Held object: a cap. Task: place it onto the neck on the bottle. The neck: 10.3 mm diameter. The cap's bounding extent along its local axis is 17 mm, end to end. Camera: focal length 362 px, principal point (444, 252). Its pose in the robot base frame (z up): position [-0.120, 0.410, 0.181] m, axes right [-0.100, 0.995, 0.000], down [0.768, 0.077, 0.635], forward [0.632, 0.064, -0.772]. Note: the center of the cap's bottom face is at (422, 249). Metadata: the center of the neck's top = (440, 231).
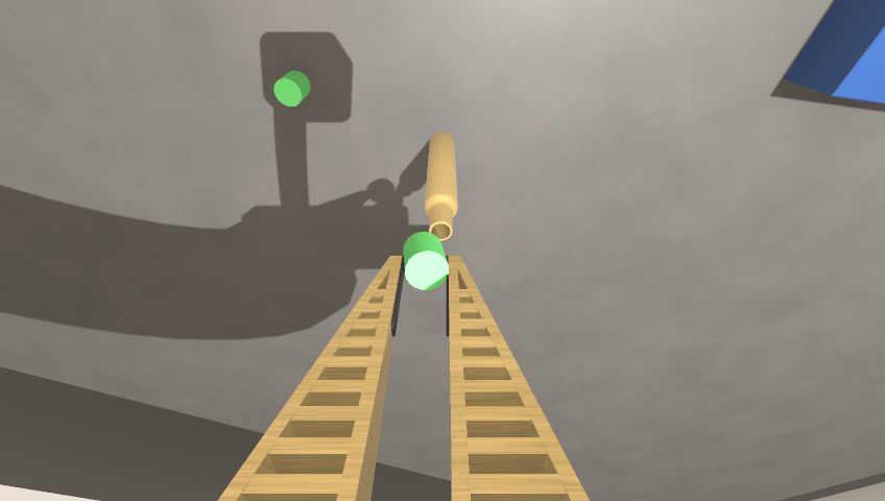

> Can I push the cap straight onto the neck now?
No. Tilt the cap's back end 7.0° left and 14.6° away from the camera, pivoting on its leading end. Move the cap 6.9 mm right and 8.1 mm away from the camera. Then slide it straight on.

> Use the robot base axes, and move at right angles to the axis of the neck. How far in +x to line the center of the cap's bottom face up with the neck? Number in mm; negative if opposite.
7.8

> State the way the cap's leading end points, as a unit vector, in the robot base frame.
[0.26, -0.11, -0.96]

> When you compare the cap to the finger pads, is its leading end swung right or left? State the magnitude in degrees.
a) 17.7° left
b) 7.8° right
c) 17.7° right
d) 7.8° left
d

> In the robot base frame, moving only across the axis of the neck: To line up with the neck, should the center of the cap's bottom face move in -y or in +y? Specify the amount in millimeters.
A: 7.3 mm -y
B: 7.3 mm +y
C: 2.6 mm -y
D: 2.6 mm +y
B

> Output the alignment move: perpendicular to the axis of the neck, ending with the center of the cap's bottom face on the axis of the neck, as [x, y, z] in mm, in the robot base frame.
[7.8, 7.3, 0.0]

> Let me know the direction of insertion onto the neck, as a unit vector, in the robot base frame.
[0.00, 0.00, -1.00]

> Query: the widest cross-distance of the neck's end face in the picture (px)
23 px

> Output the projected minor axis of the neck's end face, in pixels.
19 px

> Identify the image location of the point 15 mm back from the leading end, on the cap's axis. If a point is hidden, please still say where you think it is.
(426, 268)

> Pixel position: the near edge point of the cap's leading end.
(422, 231)

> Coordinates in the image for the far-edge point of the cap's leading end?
(422, 266)

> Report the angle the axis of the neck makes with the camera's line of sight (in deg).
36.2°

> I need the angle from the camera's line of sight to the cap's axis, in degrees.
25.1°

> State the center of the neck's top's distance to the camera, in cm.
15.8 cm

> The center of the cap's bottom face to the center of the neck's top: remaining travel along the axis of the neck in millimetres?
22.9 mm

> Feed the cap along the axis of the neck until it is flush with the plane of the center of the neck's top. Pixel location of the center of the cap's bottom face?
(425, 215)

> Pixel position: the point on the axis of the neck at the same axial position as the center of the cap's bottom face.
(440, 266)

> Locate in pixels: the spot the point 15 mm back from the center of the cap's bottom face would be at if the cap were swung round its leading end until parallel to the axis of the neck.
(420, 277)
